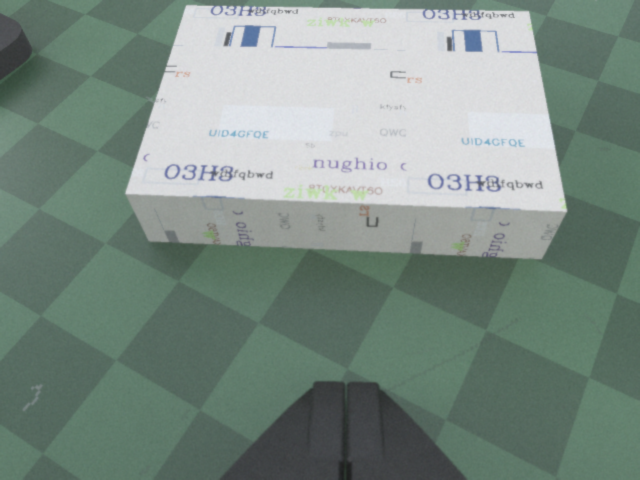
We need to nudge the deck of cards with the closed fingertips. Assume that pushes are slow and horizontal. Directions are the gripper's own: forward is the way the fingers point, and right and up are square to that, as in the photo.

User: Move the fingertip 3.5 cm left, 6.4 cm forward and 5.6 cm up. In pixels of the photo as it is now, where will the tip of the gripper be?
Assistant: (226, 106)

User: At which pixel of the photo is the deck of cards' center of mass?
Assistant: (347, 120)

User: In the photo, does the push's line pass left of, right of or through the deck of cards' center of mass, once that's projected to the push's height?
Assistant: Left of it

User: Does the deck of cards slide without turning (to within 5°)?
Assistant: No.
